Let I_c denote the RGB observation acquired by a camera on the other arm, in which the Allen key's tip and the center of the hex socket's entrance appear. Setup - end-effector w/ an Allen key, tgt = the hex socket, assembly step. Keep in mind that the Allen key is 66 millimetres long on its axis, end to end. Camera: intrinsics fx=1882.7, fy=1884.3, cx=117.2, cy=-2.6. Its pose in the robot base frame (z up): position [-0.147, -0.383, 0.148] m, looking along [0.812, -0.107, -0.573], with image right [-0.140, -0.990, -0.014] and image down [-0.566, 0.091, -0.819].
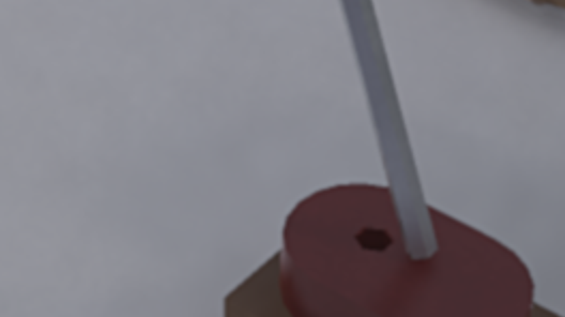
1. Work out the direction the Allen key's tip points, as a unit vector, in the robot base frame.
[-0.25, -0.24, -0.94]

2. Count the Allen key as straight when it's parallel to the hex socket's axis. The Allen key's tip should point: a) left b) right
a

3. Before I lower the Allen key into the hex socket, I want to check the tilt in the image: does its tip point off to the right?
Yes

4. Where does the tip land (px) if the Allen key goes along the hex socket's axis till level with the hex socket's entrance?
(422, 256)

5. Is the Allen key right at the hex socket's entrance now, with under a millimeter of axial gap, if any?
Yes

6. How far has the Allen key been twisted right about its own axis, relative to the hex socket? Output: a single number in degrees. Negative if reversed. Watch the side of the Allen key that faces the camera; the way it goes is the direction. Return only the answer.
-4

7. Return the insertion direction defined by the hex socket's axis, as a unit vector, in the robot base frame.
[0.00, 0.00, -1.00]

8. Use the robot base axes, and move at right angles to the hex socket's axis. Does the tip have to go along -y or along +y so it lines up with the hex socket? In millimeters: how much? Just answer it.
+y, 4.0 mm

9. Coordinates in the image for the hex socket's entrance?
(374, 238)

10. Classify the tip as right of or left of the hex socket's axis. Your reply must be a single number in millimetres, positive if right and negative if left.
4.8

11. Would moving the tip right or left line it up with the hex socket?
Left

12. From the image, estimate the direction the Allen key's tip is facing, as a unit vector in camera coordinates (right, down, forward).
[0.28, 0.89, 0.36]

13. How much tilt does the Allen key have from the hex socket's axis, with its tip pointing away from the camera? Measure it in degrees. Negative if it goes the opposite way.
-10

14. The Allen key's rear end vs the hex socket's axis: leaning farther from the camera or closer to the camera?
Farther

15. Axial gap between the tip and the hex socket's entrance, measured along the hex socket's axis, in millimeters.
0.6 mm

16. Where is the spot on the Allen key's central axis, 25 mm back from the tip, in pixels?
(362, 25)

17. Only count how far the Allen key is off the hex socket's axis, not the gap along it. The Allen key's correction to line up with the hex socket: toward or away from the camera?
Away

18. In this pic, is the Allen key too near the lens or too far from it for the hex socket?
Too near

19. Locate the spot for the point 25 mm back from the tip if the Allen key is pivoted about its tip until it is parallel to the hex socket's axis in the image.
(444, 45)

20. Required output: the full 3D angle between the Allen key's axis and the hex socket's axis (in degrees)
20 degrees
